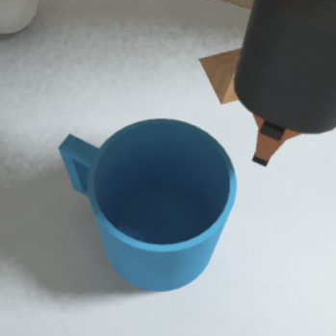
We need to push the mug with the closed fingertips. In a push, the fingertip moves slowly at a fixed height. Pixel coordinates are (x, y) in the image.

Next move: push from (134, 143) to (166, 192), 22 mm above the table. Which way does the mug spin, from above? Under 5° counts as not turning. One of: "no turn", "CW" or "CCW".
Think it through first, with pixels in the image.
In the image, it goes mostly down.
The center of mass is at (152, 212). Projected to the push's height, it's at (152, 221).
The push's line passes right of the center of mass.
Pushing down, right of the center of mass, turns it clockwise.
Answer: CW
